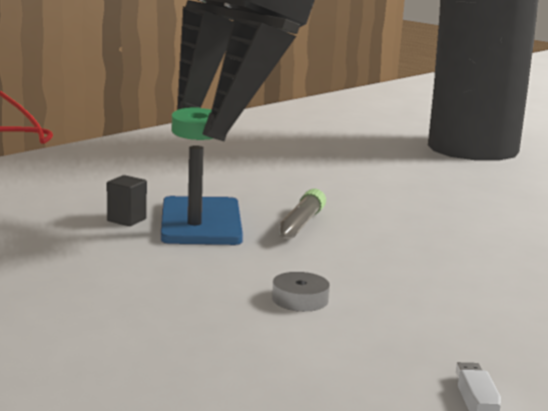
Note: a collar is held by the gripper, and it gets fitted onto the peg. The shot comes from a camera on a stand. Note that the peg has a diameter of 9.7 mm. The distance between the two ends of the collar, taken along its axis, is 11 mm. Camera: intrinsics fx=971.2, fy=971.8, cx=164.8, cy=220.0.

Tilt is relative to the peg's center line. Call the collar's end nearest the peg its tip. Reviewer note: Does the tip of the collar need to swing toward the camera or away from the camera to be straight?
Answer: The tip needs to swing 3° toward the camera.
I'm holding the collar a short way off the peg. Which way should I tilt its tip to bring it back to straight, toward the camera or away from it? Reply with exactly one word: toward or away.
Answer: toward
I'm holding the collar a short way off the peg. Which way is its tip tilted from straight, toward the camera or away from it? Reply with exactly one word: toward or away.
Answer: away
